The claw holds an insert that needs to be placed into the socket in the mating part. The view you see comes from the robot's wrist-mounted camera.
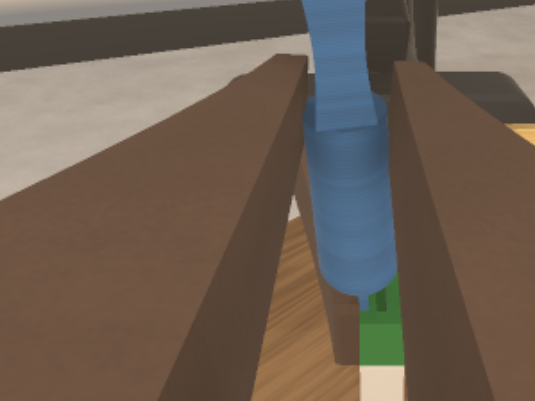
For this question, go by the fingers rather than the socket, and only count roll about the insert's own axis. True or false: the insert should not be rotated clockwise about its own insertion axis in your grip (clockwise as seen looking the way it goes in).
False
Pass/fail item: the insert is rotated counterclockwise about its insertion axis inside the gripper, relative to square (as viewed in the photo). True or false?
True
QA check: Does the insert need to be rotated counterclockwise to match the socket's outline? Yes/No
No
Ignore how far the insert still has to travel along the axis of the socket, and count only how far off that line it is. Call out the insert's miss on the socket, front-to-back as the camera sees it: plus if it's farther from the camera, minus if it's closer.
-1.1 mm
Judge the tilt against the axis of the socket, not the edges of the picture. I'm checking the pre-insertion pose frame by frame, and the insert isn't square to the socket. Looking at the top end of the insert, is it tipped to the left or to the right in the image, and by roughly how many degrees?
To the left, about 4°
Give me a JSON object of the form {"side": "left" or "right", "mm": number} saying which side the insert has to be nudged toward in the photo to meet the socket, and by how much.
{"side": "right", "mm": 3.9}
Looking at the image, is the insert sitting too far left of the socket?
Yes
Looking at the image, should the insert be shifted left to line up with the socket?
No
